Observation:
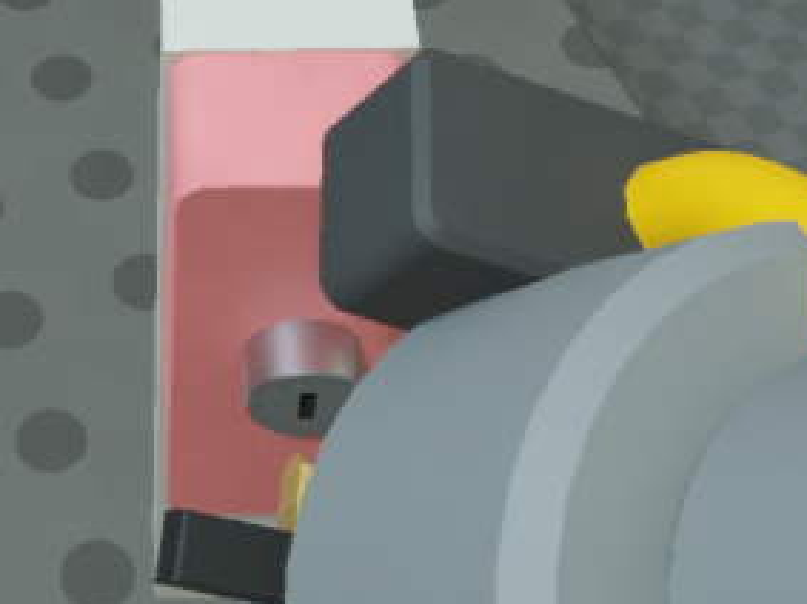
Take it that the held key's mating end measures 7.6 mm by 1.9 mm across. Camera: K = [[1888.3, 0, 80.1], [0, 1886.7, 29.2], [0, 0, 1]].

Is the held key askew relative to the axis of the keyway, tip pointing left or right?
Right
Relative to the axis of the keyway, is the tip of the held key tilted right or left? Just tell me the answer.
Right
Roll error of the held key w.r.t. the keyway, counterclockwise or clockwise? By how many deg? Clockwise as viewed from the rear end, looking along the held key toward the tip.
Can't tell exactly from this view: probably between 42 deg clockwise and 14 deg clockwise. I'd look again from closer, or from another side.
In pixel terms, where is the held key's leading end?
(297, 457)
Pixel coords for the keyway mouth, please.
(306, 406)
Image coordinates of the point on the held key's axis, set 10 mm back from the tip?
(291, 512)
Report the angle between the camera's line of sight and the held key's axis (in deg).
60 deg
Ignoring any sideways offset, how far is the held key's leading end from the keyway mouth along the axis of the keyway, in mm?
9.8 mm
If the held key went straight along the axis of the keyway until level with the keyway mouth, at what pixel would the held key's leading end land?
(293, 405)
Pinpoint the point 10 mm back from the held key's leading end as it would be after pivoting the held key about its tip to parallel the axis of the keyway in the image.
(302, 513)
